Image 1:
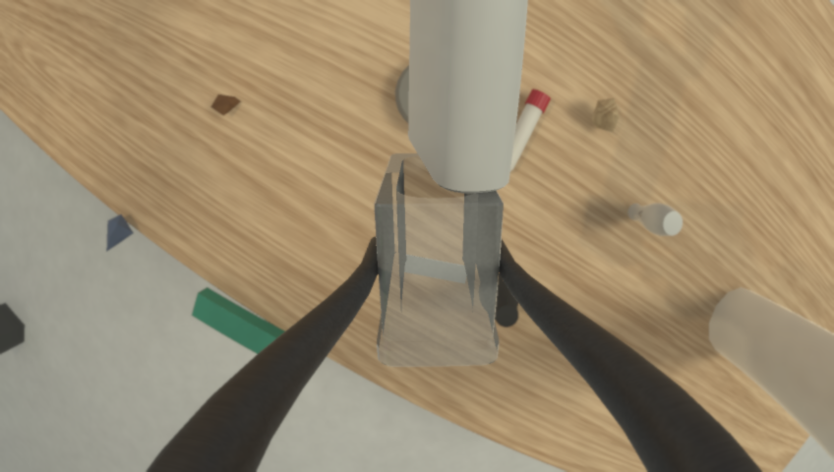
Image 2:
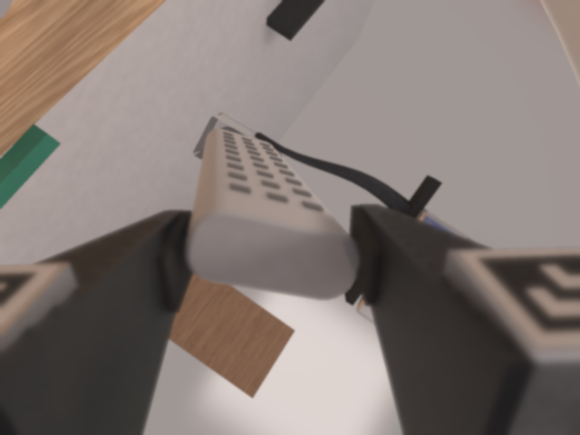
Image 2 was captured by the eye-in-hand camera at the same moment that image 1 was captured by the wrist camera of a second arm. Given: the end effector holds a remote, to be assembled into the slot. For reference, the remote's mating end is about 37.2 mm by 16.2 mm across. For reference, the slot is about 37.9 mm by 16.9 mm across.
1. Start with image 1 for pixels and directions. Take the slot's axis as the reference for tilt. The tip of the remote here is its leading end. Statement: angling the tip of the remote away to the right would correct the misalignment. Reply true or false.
true

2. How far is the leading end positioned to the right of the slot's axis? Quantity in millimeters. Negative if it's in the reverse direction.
4

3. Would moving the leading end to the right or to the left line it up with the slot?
Left

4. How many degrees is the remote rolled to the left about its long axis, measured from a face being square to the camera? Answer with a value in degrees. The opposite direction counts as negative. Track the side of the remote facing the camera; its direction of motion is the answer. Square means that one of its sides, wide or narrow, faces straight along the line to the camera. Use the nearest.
-18.5

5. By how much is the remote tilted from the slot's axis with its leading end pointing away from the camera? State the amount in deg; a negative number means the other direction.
9.8

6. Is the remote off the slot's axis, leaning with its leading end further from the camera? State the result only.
Yes

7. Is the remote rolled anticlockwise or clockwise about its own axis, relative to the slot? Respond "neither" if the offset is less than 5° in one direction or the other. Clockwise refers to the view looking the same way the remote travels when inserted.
Anticlockwise

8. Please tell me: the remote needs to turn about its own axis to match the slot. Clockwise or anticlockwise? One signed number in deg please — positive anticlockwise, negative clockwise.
-13.5

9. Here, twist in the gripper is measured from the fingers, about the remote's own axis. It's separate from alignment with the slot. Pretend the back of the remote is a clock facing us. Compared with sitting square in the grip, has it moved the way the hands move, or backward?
It has moved the way the hands move, 19.1°.

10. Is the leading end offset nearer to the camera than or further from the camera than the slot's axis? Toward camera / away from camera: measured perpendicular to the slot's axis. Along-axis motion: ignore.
Further

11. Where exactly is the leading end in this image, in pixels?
(453, 158)

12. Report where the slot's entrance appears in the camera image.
(435, 172)

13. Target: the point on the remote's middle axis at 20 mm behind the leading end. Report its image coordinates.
(458, 73)

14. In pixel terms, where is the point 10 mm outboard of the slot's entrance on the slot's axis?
(435, 129)

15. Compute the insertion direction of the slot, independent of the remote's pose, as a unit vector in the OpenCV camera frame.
[0.02, 0.92, 0.40]

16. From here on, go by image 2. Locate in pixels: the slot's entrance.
(238, 156)

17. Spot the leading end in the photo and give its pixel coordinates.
(240, 149)

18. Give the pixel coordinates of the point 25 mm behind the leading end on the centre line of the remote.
(243, 159)

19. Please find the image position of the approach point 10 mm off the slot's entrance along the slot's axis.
(236, 159)

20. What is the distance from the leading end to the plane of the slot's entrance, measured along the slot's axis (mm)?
3 mm

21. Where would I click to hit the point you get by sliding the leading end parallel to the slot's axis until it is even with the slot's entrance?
(240, 149)

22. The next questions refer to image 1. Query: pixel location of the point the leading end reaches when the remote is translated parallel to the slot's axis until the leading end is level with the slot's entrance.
(453, 171)
